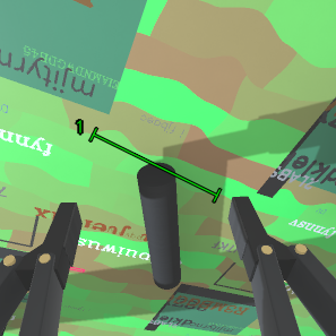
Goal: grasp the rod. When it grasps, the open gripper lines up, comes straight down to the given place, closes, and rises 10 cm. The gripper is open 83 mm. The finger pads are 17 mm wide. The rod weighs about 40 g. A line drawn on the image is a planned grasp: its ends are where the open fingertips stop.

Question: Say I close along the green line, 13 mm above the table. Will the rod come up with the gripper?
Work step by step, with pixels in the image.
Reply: Open fingertips: (93, 134) and (217, 195)
Way in: clear.
The fingers overlap it by 10 mm from their tips.
They meet a corner or a slope.
That's too steep for friction to hold.
Answer: No
